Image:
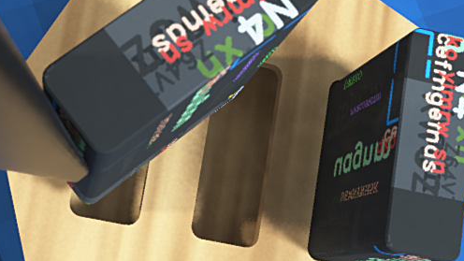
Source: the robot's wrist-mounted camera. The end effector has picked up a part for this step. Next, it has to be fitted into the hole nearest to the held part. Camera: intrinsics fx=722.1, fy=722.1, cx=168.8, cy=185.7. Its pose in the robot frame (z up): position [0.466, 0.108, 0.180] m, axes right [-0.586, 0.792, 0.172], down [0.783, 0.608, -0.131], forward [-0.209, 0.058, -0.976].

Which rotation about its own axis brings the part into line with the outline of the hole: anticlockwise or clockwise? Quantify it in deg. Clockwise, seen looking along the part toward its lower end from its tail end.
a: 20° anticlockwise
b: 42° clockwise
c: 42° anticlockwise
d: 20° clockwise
c
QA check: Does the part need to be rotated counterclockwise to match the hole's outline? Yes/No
Yes
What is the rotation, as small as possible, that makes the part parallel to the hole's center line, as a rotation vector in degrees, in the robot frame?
[-2, 0, 0]
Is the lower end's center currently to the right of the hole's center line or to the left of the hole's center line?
Right
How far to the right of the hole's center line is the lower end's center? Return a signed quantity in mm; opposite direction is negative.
4.6
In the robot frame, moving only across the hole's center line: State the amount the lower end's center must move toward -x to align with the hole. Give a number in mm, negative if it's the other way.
-2.1
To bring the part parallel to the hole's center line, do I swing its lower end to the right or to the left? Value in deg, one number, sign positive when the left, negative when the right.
1
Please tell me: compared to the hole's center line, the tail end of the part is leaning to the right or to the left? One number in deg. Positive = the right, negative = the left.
-1
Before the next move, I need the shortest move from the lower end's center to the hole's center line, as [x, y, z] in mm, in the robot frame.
[2.1, -4.1, 0.0]
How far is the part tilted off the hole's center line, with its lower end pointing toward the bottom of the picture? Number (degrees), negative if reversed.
1
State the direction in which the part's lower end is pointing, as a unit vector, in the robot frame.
[0.00, 0.03, -1.00]
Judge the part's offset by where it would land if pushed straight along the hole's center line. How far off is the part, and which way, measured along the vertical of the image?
0.7 mm toward the bottom
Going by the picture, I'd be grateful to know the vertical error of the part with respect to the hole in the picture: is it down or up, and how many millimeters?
Down, 0.7 mm
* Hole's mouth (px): [120, 125]
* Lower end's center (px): [145, 121]
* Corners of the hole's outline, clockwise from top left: [103, 26], [170, 41], [137, 227], [67, 214]
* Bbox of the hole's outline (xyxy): [67, 26, 170, 227]
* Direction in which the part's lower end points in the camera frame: [-0.15, 0.15, 0.98]
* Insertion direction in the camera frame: [-0.17, 0.13, 0.98]
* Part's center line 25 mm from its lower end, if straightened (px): [164, 91]
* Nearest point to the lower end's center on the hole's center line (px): [124, 117]
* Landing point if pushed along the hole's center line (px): [140, 129]
